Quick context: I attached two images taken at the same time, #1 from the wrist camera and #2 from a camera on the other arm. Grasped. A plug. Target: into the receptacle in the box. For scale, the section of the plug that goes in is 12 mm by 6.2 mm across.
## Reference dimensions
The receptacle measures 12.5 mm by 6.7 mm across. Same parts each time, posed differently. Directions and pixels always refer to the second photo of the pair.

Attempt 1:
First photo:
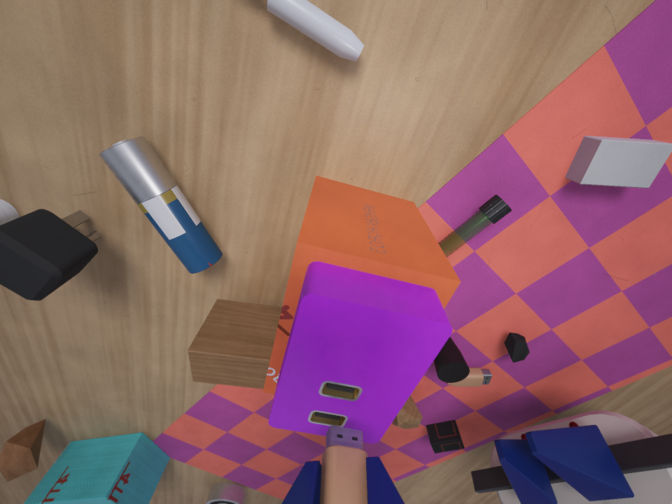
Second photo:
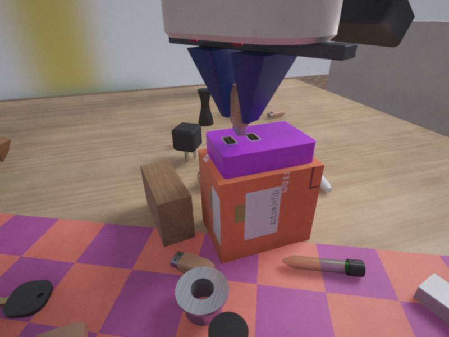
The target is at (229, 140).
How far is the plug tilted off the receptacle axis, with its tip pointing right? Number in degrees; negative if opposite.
-0.1

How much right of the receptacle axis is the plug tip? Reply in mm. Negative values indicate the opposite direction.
7

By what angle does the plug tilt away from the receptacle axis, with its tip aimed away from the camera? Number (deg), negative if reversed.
0.3

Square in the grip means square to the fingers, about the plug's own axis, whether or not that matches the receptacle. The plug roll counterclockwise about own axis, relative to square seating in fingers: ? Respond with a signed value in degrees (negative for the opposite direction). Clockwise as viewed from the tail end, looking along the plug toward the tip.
-27.3
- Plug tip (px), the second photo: (239, 132)
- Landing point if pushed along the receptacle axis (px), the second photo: (239, 141)
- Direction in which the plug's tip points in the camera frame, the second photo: [0.01, 0.86, 0.50]
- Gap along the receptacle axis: 7 mm

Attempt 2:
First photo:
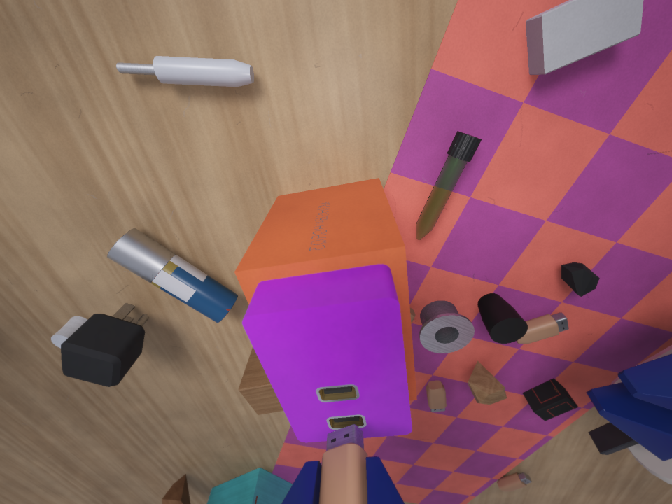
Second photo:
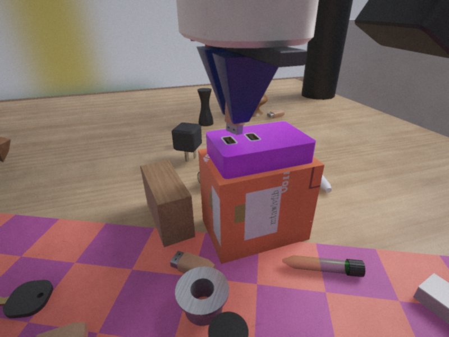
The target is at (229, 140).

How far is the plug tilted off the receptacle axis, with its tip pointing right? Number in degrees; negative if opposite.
-3.7

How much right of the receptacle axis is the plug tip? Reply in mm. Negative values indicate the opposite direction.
3

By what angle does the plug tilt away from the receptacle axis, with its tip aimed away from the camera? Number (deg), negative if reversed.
-1.6

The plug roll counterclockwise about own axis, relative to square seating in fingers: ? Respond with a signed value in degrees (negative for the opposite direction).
22.9
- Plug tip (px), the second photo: (234, 132)
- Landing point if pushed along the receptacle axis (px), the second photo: (234, 139)
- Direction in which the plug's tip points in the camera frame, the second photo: [-0.06, 0.88, 0.48]
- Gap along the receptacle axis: 6 mm

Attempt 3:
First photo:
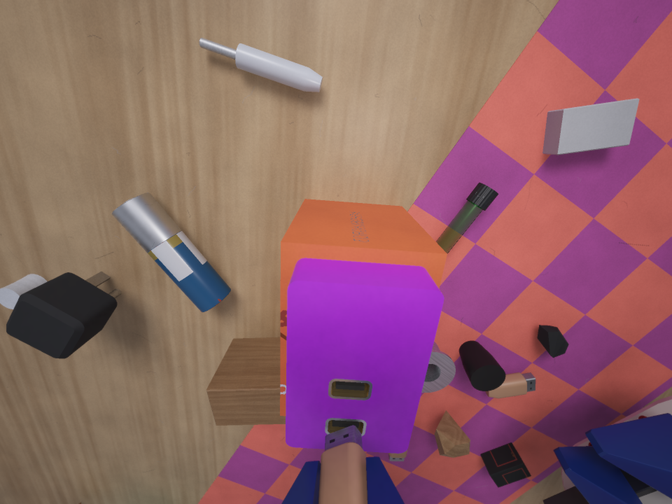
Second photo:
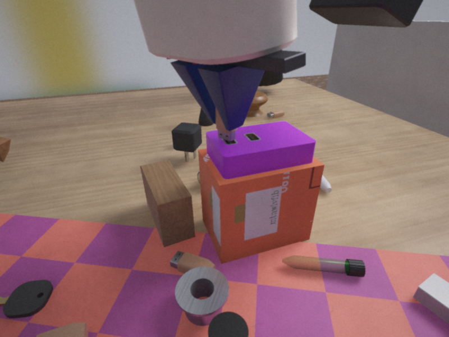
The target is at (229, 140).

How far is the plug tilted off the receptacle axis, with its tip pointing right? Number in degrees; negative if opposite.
0.0

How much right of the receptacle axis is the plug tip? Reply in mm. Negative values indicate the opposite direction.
-2

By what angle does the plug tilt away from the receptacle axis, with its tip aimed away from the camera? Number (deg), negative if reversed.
0.0

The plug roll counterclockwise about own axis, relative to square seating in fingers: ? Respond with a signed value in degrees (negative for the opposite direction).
18.1
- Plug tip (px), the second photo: (226, 138)
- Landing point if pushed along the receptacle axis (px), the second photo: (226, 140)
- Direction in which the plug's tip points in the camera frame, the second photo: [0.01, 0.87, 0.50]
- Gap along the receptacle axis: 2 mm

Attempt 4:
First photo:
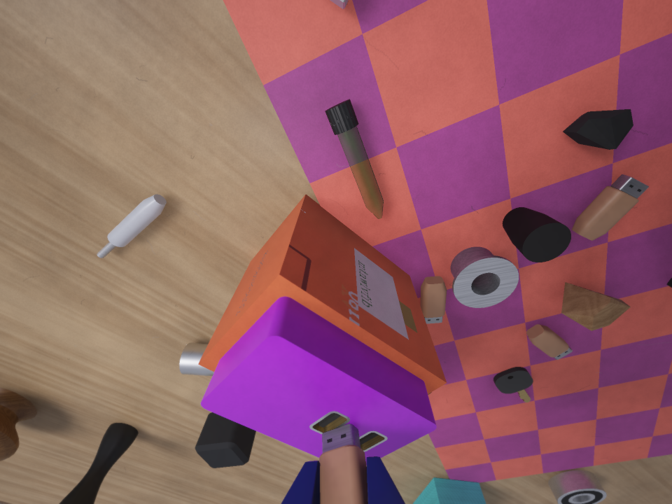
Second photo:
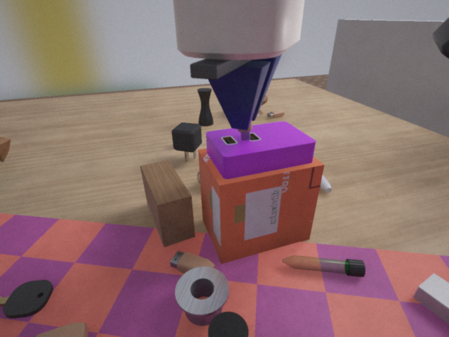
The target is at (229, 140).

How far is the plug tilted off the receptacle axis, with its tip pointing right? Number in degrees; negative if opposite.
6.3

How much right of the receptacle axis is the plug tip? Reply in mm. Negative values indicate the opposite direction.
12

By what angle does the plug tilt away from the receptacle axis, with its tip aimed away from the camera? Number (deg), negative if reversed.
2.9

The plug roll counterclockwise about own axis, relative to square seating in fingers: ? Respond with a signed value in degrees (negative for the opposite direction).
17.9
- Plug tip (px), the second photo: (245, 136)
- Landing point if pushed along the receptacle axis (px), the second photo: (245, 137)
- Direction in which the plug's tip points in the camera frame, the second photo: [0.12, 0.84, 0.53]
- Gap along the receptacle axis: 1 mm
